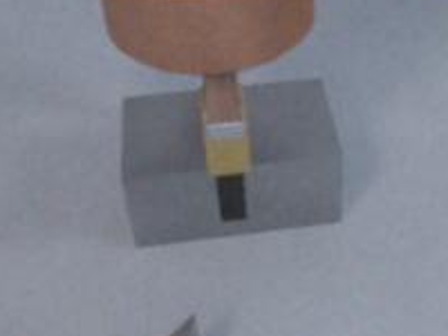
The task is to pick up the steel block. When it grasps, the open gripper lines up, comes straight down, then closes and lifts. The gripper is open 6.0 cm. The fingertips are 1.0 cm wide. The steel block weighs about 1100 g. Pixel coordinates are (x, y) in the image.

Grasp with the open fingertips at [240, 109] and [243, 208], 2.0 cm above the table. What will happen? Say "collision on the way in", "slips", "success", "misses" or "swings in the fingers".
success
